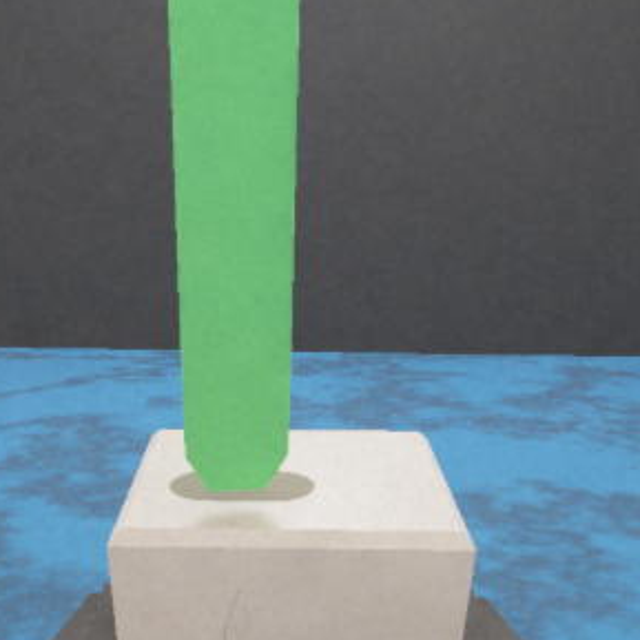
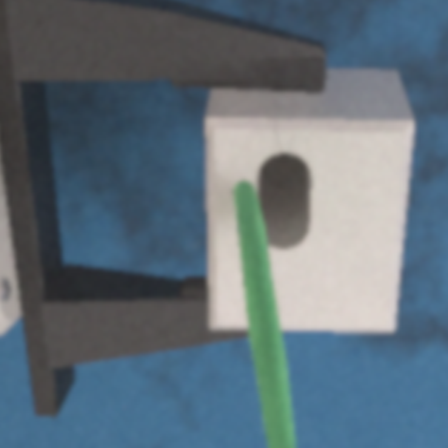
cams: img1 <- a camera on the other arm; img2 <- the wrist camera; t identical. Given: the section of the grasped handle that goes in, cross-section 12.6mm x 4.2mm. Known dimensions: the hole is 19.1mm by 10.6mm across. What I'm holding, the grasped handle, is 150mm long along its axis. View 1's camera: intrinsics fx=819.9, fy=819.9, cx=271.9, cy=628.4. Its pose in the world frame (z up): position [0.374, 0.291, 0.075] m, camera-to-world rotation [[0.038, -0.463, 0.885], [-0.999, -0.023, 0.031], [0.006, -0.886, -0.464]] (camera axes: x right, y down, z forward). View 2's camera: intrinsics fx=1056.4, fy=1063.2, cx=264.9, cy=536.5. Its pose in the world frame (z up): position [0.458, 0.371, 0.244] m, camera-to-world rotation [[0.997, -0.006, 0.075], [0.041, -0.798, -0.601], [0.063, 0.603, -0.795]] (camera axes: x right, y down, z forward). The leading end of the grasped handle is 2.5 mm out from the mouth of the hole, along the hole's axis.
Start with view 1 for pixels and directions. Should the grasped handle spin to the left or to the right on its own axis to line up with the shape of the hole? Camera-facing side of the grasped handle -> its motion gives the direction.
left
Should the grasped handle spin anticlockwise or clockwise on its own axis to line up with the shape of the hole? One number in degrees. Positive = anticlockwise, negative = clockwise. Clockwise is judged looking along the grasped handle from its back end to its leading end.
-14
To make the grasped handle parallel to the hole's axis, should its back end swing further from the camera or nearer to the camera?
nearer
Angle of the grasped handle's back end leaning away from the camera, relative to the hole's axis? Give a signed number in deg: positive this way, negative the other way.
4
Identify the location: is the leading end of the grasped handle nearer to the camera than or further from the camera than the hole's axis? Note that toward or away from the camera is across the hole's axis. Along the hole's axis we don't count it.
nearer
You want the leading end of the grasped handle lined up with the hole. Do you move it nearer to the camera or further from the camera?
further
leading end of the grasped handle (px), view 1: (237, 487)
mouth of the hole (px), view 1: (242, 485)
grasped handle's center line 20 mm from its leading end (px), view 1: (236, 312)
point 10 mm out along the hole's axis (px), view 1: (241, 409)
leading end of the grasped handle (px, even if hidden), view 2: (248, 205)
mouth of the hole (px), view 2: (283, 202)
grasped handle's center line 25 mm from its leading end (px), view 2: (255, 257)
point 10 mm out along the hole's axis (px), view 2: (284, 221)
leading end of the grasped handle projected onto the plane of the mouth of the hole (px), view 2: (248, 200)
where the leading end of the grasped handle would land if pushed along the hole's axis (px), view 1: (237, 506)
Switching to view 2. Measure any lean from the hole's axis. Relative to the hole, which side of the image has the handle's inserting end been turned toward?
Left
